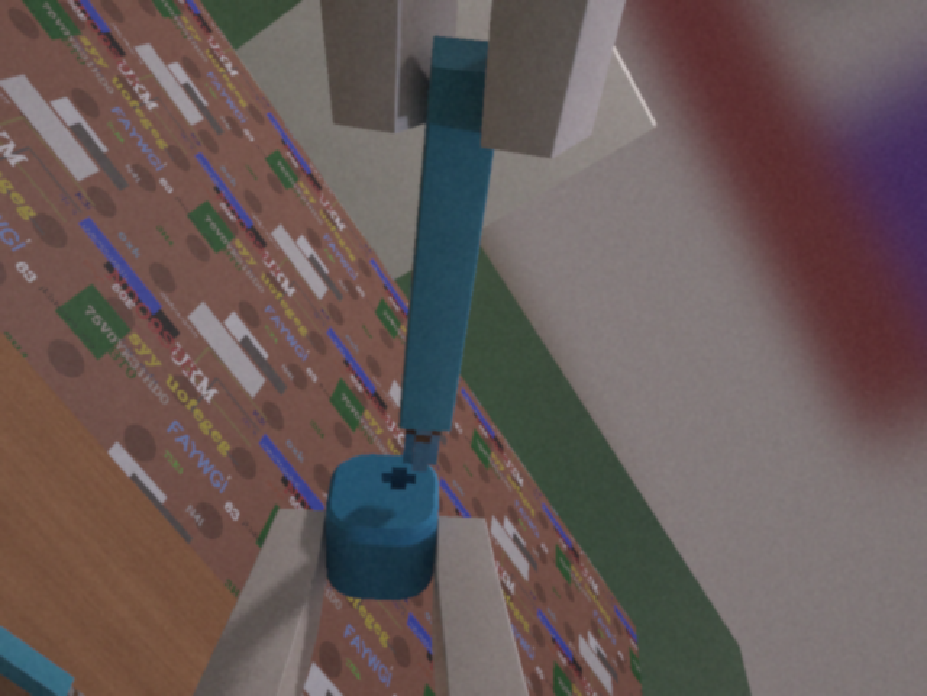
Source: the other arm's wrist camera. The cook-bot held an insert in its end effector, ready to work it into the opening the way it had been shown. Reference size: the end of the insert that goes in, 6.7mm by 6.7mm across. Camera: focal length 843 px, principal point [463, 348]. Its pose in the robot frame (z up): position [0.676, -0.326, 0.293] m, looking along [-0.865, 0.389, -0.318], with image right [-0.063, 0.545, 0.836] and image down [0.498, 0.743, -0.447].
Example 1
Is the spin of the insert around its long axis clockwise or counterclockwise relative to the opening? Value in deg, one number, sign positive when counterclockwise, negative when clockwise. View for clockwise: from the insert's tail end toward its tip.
1

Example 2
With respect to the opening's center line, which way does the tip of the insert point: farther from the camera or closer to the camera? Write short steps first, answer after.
If it were straight, the insert would be seen about 52° from end-on
It's seen about 37° from end-on
Its tail end leans 52 - 37 = 15° closer to the camera, so its tip points farther from the camera
=> Farther

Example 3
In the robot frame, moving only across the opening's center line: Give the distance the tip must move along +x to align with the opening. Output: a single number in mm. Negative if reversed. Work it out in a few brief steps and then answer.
Move right ≈ -3.9 mm, along [-0.08, 0.61, 0.79]
Move farther from the camera ≈ 0.8 mm, along [-1.00, -0.05, -0.07]
x: -3.9 × -0.08 + 0.8 × -1.0 = -0.5 mm
=> -0.5

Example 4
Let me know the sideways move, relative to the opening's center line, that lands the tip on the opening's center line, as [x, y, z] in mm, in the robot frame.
[-0.4, -2.4, -3.2]

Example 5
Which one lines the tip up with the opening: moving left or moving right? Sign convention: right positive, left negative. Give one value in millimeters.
-3.9

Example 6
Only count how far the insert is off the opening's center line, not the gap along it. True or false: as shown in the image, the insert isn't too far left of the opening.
True

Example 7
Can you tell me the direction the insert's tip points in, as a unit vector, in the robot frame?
[-0.25, 0.73, -0.63]

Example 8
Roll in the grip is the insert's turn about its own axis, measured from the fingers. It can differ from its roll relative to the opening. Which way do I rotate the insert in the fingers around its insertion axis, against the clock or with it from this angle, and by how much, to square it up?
With the clock, 24°

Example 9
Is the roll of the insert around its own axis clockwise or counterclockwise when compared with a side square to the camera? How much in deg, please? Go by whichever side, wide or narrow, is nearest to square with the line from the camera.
4° counterclockwise

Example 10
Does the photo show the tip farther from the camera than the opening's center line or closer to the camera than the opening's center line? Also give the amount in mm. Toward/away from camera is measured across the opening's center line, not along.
0.8 mm closer

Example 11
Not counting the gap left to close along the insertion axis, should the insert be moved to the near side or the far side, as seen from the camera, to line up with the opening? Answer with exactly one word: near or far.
far

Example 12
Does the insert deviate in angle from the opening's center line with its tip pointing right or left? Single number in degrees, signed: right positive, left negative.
-2
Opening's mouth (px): [398, 478]
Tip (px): [419, 458]
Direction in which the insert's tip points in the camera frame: [-0.11, 0.70, 0.70]

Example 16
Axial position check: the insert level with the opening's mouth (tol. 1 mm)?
No
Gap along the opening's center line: 5.8 mm
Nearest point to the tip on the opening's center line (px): [399, 455]
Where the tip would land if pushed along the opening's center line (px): [418, 481]
